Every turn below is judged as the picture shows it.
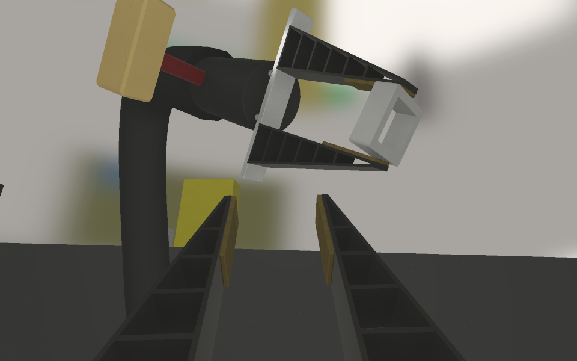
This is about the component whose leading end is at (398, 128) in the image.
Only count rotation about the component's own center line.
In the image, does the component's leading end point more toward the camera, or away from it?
Toward
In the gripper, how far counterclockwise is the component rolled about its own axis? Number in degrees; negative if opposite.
-9
